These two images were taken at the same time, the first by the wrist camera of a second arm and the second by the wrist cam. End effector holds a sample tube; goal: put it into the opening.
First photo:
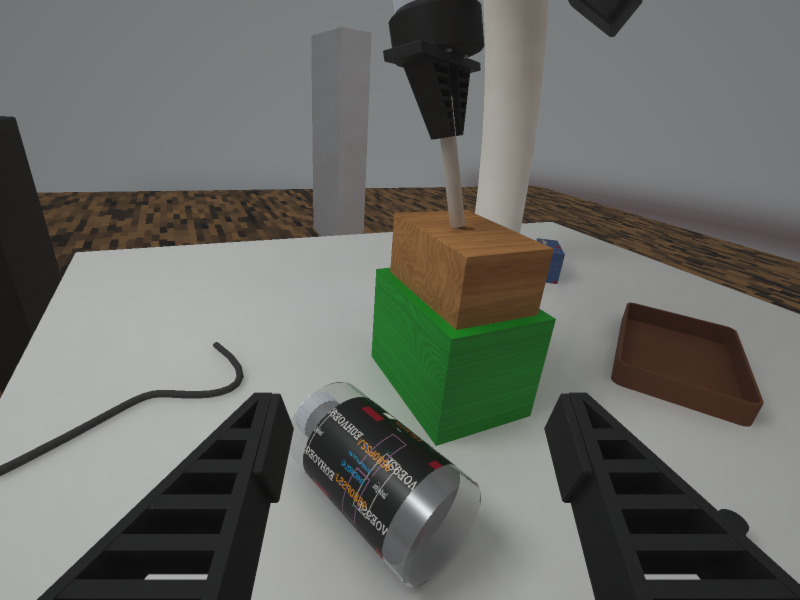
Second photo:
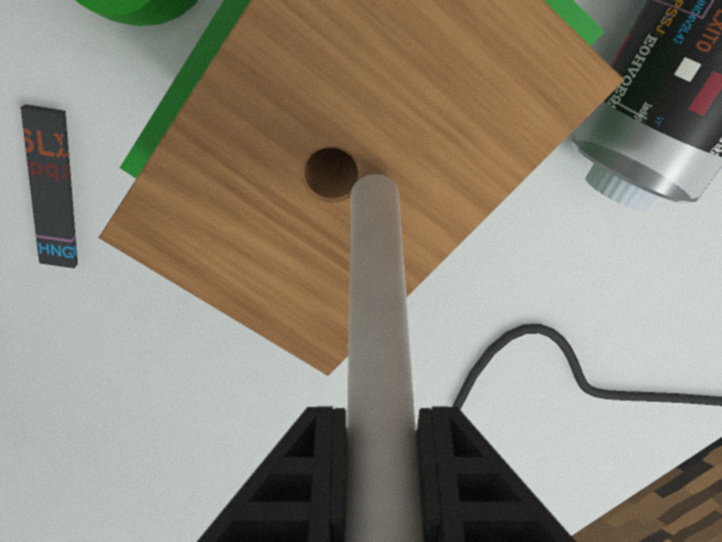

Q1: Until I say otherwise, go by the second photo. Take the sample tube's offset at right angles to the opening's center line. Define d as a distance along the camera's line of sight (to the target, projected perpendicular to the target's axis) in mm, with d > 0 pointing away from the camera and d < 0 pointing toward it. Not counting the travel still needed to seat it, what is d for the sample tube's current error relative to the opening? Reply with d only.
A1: 2.7
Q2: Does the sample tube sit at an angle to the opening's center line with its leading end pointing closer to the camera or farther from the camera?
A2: Closer
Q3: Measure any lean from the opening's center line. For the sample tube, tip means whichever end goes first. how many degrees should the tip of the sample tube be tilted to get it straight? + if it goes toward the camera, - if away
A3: -14.4°
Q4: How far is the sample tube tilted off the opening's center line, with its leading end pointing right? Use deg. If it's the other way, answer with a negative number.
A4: -0.9
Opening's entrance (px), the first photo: x=465, y=227
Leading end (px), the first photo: x=457, y=226
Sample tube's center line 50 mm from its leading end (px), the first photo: x=450, y=157
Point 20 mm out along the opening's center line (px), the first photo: x=469, y=202
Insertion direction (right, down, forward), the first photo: [-0.08, 0.90, 0.42]
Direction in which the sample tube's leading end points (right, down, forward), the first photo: [0.15, 0.93, 0.33]
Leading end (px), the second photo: x=374, y=191
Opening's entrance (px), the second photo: x=331, y=174
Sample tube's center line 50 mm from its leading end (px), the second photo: x=379, y=361
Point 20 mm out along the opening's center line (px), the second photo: x=326, y=209
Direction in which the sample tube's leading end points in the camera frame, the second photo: [0.00, -0.71, 0.70]
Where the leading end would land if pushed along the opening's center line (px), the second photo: x=374, y=186
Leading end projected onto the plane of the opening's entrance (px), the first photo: x=457, y=230
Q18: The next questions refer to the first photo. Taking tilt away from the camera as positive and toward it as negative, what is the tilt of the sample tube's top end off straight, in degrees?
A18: +3.8°
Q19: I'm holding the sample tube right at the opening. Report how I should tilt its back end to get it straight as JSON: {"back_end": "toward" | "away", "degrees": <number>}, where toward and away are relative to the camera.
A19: {"back_end": "toward", "degrees": 3.8}
